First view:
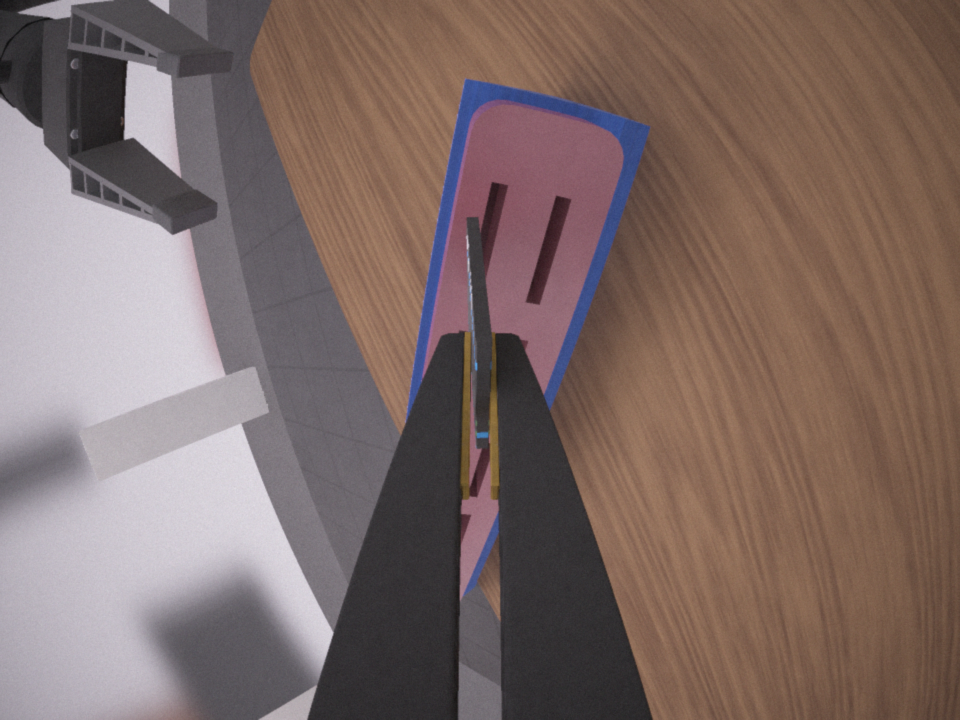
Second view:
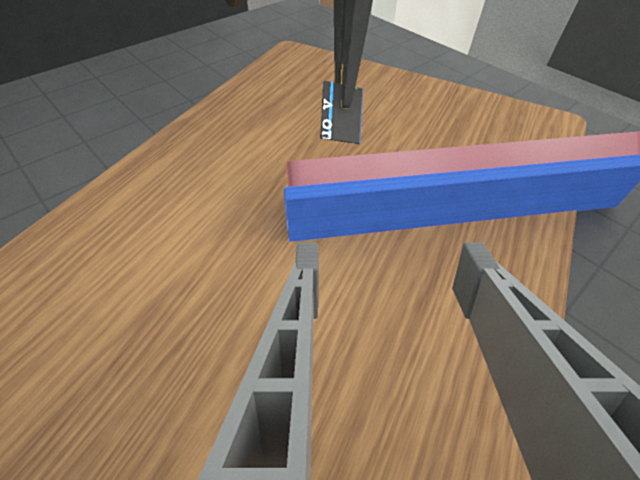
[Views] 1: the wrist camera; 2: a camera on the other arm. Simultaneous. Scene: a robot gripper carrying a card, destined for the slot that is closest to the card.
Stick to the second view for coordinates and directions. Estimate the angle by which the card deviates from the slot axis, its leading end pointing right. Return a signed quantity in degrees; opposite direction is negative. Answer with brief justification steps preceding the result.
Leading end at [340, 141]
10 mm back along its center line: [341, 123]
If it were straight, that would be at [338, 123]
The difference has a component of 2.6 px right
At about 1.76 px/mm, that's 2.6 / 1.76 = 1.5 mm
Its back end leans asin(1.5 / 10) = 9° that way, so its leading end points left
Answer: -9
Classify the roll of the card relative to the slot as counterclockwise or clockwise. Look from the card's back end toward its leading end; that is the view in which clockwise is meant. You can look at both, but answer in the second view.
Counterclockwise
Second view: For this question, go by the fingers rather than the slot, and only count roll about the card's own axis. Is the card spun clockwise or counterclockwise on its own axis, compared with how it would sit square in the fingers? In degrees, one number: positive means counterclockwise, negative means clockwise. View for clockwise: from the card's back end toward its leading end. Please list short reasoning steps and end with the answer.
Across its leading end, its midline runs from [320, 138] to [359, 144]
Square in the fingers, that would run from [320, 138] to [359, 144]
So it's rolled about 0°
Answer: 0
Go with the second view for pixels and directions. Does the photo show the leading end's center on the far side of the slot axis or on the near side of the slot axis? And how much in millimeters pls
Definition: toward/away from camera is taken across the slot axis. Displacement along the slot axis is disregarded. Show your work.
The second view: leading end at [340, 141], slot at [335, 158]
The first view: leading end at [472, 271], slot at [486, 241]
Let g be the gap along the axis, d the offset away from the second view's camera, and s the offset to the right in the second view
s ≈ 3.6 mm
In the second view it looks 9.5 mm out along the axis: 0.99 g - 0.13 d = 9.5
In the first view it looks -3.5 mm across the axis (right is positive): 0.86 d - 0.51 s = -3.5
Solving: g = 9.3 mm, d = -1.9 mm
Answer: Near side, 1.9 mm
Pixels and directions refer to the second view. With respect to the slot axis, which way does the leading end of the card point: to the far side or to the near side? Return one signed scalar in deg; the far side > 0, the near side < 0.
-5
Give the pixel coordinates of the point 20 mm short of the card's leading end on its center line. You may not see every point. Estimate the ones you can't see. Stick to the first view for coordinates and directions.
[478, 343]
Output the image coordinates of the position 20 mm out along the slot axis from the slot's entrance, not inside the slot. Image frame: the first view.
[492, 284]
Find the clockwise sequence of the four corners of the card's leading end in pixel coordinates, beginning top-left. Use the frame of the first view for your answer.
[466, 216], [478, 216], [478, 318], [467, 319]
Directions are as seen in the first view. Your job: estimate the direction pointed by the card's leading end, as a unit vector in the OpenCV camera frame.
[-0.06, -0.71, 0.70]
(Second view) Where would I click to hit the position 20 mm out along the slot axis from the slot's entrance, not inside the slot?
[332, 123]
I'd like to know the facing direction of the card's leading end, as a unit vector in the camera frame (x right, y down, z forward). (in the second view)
[-0.05, 1.00, 0.02]
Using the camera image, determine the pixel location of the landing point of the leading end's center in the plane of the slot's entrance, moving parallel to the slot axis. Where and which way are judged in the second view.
[342, 157]
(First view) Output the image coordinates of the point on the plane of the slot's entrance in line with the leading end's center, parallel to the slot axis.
[471, 252]
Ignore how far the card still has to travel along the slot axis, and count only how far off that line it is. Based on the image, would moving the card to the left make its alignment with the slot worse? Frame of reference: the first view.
Yes
